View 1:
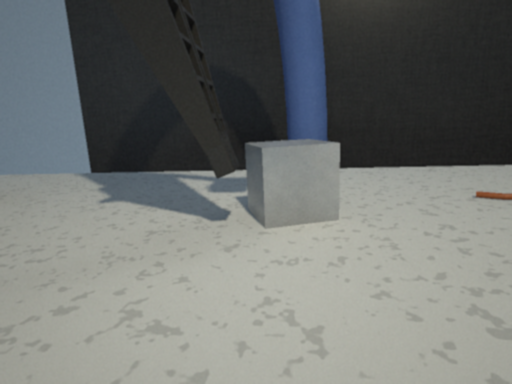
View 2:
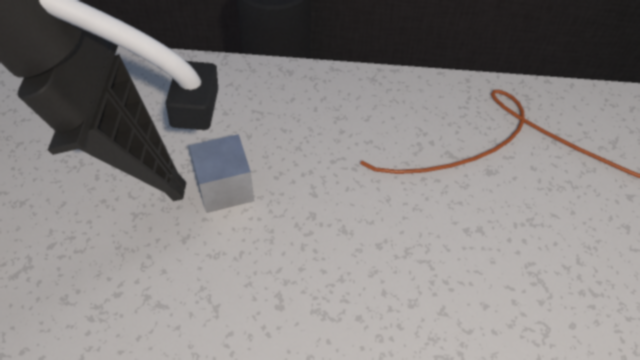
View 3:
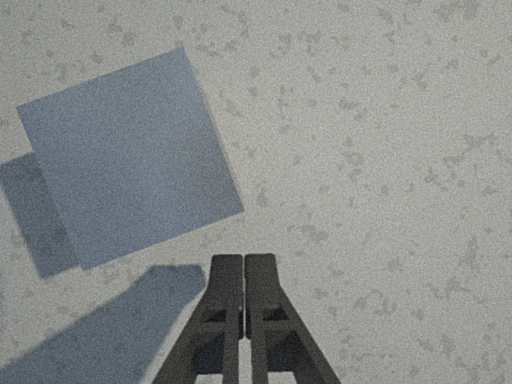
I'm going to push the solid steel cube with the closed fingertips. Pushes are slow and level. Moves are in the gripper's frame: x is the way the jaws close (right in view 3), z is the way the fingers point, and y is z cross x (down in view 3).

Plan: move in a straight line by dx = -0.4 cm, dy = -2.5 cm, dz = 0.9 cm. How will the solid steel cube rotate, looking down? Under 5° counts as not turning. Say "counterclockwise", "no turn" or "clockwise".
counterclockwise

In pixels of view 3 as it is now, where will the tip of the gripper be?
[230, 177]

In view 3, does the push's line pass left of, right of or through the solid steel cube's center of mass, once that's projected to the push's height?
Right of it
